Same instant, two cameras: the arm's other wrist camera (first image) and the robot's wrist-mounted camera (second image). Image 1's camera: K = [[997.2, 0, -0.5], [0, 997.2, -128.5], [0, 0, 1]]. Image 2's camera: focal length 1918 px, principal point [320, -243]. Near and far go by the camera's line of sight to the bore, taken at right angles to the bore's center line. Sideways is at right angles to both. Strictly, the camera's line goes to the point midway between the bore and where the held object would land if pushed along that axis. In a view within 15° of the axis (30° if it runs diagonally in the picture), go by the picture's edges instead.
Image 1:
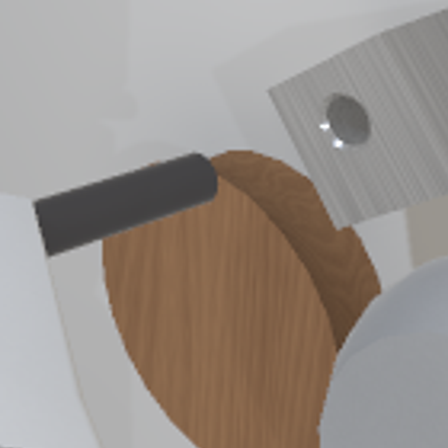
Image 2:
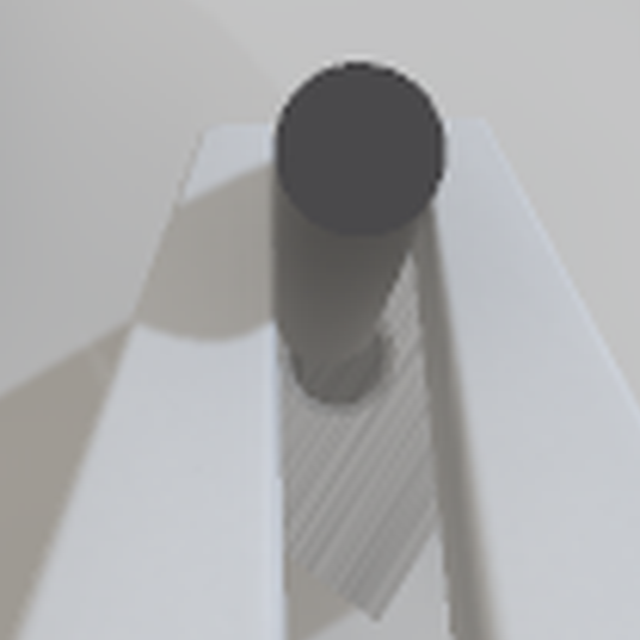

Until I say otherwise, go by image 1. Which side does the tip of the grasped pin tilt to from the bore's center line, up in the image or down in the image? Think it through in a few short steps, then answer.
Tip at [199, 177]
20 mm back along its center line: [103, 208]
If it were straight, that would be at [105, 218]
The difference has a component of 9.6 px up in the image
At about 7.36 px/mm, that's 9.6 / 7.36 = 1.3 mm
Its tail end leans asin(1.3 / 20) = 4° that way, so its tip points down in the image
Final answer: Down
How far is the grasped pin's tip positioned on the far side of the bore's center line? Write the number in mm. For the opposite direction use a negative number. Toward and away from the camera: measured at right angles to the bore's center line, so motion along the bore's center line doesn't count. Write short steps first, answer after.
Tip at [199, 177], bore at [344, 122]
Gap along the axis ≈ 36.1 mm
Pushed straight in, it lands at [338, 117]
Its miss has a component of 3.4 px away from the camera
Scale that way ≈ 4.43 px/mm
Offset = 3.4 / 4.43 = 0.8 mm
Final answer: 0.8
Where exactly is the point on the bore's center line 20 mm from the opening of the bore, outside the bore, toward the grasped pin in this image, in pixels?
[272, 154]
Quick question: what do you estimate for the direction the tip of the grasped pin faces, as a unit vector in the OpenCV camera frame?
[0.81, -0.05, 0.58]
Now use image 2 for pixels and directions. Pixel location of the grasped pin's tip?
[326, 309]
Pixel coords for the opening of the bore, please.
[337, 354]
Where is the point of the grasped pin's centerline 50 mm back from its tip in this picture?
[352, 187]
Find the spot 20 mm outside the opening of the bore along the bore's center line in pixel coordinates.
[332, 342]
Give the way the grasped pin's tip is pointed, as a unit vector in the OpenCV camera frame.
[-0.02, 0.38, 0.92]
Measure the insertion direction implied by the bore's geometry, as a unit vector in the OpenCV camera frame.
[0.03, 0.34, 0.94]
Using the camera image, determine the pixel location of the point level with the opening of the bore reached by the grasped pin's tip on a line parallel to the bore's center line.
[337, 338]
